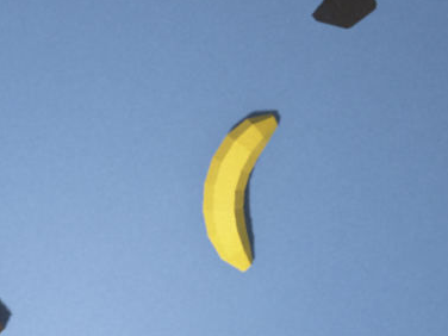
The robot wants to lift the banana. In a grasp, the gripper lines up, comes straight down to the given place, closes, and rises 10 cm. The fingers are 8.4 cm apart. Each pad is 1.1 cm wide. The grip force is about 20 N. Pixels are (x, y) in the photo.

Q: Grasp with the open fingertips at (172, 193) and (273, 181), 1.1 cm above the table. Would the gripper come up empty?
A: No.
